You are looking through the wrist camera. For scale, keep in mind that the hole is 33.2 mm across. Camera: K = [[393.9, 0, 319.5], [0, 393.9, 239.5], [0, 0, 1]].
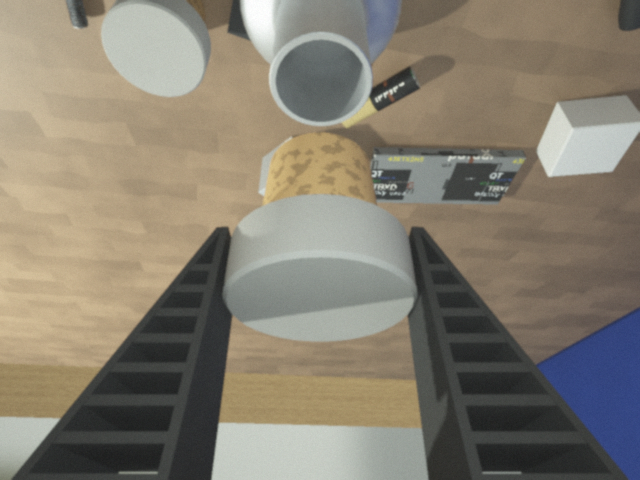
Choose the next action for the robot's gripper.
It's lined up and straight, so slide it straight in.
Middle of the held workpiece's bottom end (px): [319, 172]
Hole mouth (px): [321, 84]
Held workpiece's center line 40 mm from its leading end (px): [319, 291]
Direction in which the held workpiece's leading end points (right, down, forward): [0.00, -0.81, 0.58]
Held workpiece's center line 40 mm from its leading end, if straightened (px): [319, 291]
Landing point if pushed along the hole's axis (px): [319, 84]
